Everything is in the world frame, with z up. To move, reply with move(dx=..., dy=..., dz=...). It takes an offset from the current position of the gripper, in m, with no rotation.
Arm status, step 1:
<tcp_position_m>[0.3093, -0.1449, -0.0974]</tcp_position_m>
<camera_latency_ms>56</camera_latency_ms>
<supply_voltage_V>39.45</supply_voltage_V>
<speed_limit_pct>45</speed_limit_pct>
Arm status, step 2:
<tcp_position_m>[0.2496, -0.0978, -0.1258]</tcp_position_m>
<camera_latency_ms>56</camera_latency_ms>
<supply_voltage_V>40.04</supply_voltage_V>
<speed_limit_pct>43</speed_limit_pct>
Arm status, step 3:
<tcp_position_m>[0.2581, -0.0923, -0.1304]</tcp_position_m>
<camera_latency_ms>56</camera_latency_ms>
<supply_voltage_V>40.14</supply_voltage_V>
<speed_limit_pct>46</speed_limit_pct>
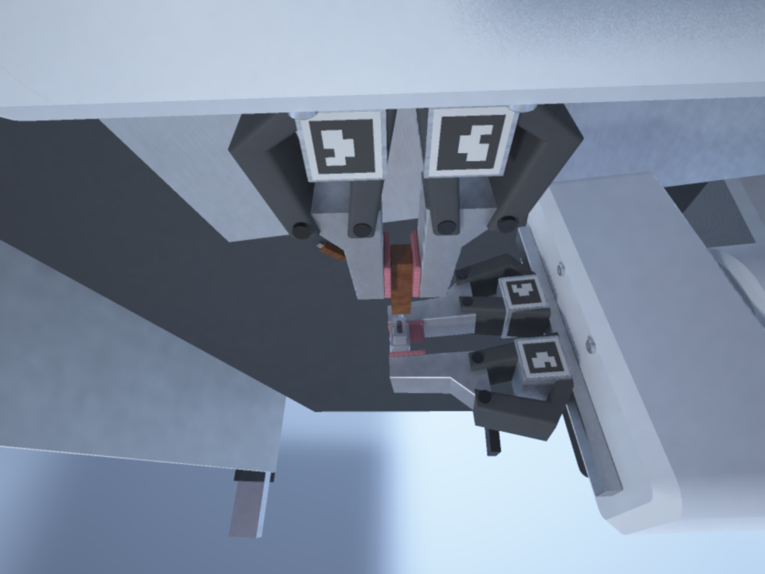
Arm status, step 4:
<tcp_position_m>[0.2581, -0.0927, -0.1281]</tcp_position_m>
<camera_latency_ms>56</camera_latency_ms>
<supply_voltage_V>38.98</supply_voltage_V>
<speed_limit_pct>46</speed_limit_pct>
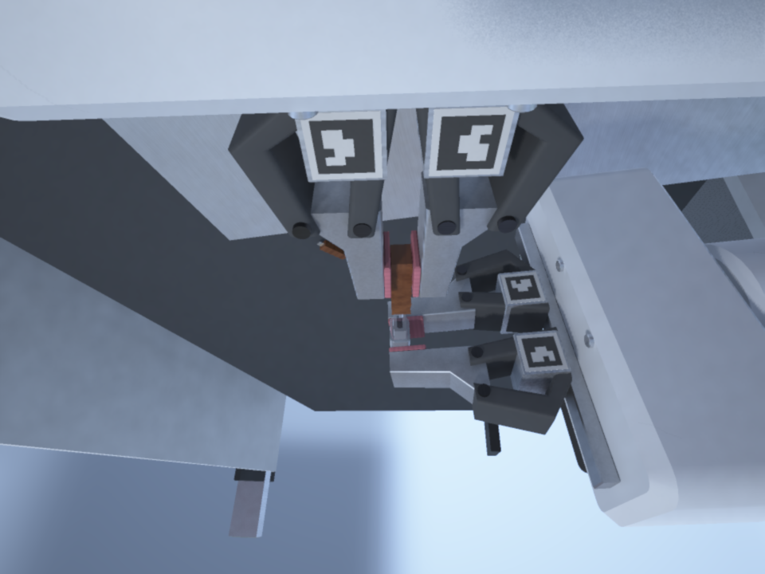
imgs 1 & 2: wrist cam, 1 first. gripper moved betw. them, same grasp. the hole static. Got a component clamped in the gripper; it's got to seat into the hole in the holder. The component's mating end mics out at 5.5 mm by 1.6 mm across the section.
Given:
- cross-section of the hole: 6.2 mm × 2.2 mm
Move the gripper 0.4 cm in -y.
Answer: move(dx=0.0000, dy=-0.0040, dz=0.0000)
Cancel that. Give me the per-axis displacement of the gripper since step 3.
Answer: [0.0000, -0.0004, 0.0023]
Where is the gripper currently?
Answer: [0.2581, -0.0927, -0.1281]
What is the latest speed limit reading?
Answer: 46%
